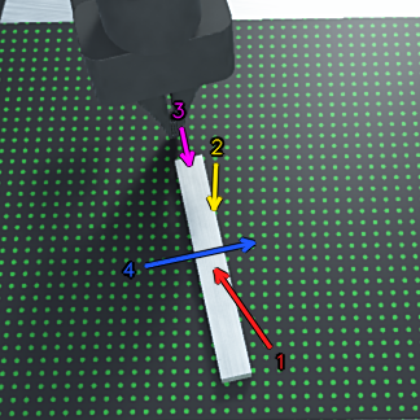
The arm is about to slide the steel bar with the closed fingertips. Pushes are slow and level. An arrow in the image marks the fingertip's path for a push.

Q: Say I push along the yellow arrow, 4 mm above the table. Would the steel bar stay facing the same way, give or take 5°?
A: Yes
